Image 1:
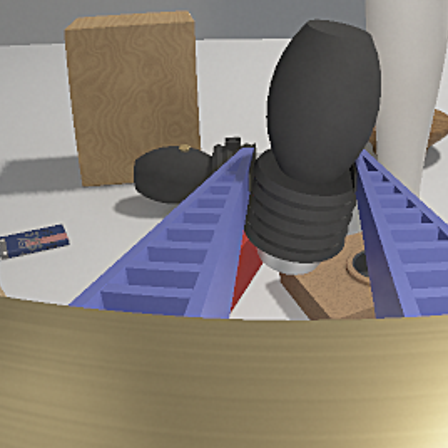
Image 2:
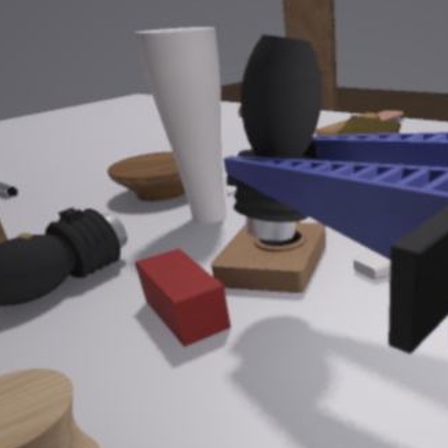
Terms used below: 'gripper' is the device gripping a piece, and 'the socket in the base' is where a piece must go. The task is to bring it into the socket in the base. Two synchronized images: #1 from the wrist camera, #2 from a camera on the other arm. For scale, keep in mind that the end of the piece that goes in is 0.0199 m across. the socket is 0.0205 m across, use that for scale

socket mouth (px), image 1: (381, 263)

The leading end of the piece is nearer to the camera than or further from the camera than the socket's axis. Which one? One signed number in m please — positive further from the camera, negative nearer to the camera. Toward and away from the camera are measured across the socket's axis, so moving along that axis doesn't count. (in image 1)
-0.0298

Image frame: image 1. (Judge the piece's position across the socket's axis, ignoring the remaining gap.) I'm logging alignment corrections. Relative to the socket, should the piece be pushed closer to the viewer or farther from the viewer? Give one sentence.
It should be pushed farther from the viewer.
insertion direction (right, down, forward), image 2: [0.05, 0.85, 0.53]
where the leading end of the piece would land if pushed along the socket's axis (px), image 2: (275, 278)
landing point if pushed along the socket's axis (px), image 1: (289, 310)
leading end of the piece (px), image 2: (269, 232)
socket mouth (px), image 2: (280, 237)
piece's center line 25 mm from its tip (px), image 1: (304, 184)
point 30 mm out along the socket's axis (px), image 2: (274, 178)
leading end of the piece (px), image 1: (288, 254)

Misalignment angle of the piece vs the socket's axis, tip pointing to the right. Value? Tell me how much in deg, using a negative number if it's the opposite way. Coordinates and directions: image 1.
-11

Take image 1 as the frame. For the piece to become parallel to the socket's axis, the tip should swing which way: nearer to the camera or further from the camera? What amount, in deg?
4 deg nearer

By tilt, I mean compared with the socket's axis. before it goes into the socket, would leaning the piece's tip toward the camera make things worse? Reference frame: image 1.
no

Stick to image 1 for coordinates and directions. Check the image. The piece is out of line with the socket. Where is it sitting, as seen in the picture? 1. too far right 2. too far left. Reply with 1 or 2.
2

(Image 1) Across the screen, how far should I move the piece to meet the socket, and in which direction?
30.9 mm to the right

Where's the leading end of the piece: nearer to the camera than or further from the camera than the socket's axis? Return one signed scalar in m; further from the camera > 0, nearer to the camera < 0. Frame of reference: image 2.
-0.0427
